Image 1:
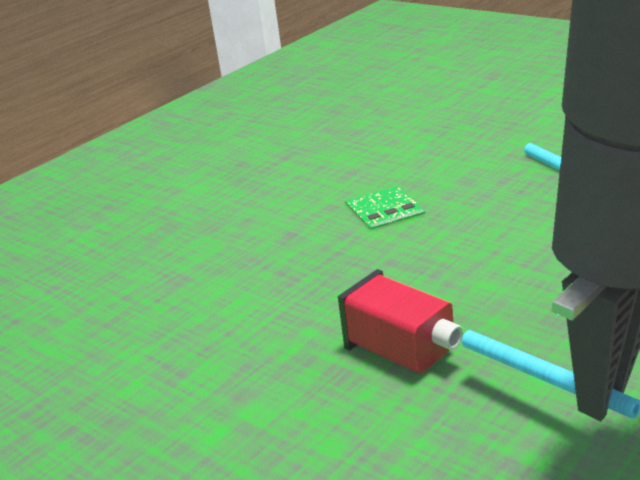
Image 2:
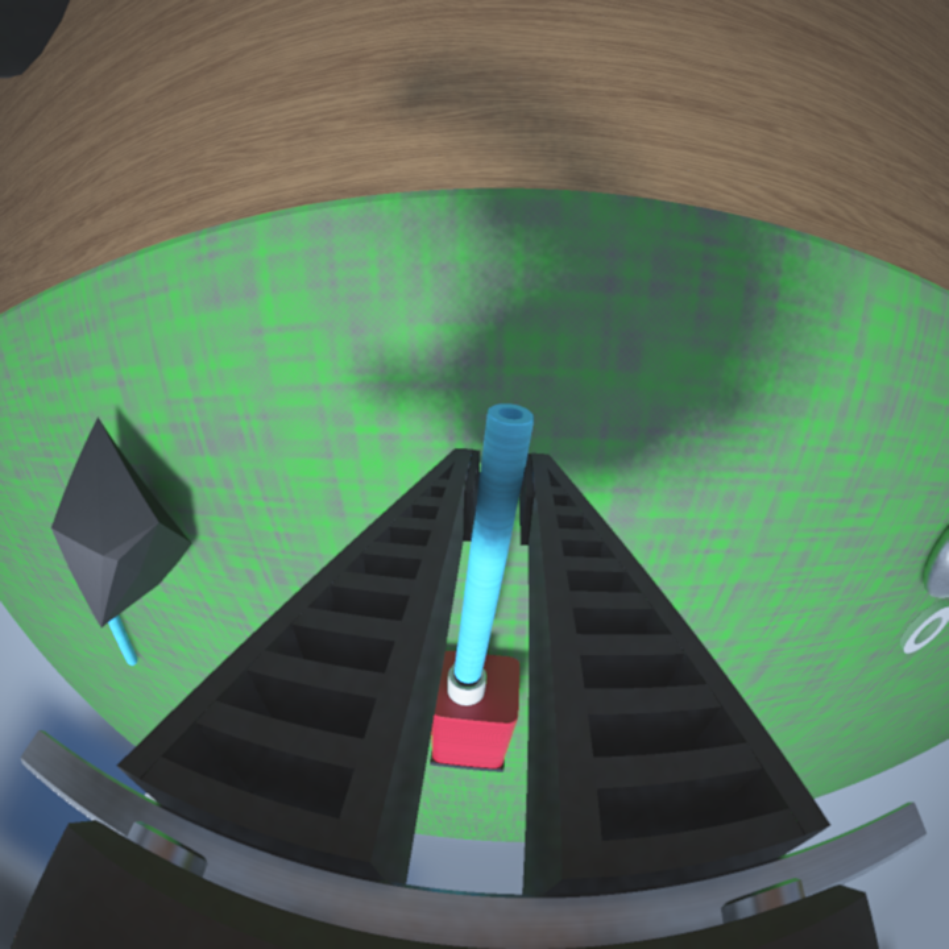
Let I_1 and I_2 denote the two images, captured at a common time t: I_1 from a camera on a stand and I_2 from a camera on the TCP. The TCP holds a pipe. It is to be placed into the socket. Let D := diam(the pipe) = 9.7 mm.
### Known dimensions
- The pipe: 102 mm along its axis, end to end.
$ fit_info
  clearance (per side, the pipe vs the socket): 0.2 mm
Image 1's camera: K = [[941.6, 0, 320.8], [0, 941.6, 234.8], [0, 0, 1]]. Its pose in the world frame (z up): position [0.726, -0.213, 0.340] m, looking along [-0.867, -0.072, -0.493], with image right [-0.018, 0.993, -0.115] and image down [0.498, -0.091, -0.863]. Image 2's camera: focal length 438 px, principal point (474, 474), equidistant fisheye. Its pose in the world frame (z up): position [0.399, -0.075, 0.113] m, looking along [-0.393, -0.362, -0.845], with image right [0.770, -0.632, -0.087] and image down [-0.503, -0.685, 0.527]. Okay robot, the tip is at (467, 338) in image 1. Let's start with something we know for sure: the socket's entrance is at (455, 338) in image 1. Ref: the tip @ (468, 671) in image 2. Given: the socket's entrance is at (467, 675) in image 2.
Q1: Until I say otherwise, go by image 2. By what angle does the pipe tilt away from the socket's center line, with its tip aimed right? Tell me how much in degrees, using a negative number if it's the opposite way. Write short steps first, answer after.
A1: Tip at (468, 671)
50 mm back along its center line: (483, 582)
If it were straight, that would be at (476, 576)
The difference has a component of 7.2 px right
At about 3.59 px/mm, that's 7.2 / 3.59 = 2.0 mm
Its back end leans asin(2.0 / 50) = 2° that way, so its tip points left
Answer: -2
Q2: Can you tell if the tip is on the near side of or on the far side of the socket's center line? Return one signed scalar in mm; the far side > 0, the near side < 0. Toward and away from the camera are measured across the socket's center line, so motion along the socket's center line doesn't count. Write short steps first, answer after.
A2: Image 2: tip at (468, 671), socket at (467, 675)
Image 1: tip at (467, 338), socket at (455, 338)
Let g be the gap along the axis, d the offset away from image 2's camera, and s the offset to the right in image 2
s ≈ 0.1 mm
In image 2 it looks 1.7 mm out along the axis: 0.52 g + 0.85 d = 1.7
In image 1 it looks 6.0 mm out along the axis: 0.86 g + 0.35 d - 0.36 s = 6.0
Solving: g = 8.3 mm, d = -3.1 mm
Answer: -3.1
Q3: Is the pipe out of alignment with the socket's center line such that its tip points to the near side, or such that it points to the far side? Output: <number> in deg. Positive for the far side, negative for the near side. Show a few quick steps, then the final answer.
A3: If it were straight, the pipe would be seen about 32° from end-on
It's seen about 30° from end-on
Its back end leans 32 - 30 = 2° to the near side, so its tip points to the far side
Answer: +2
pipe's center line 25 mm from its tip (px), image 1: (504, 354)
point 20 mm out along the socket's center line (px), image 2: (470, 646)
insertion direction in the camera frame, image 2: [-0.06, 0.84, 0.53]
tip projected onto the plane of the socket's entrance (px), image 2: (467, 682)
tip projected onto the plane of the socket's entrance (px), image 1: (455, 333)
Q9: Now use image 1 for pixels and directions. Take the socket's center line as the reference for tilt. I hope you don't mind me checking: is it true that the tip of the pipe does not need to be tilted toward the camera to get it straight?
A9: No
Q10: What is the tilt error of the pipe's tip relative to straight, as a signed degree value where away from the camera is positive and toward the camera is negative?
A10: +3°
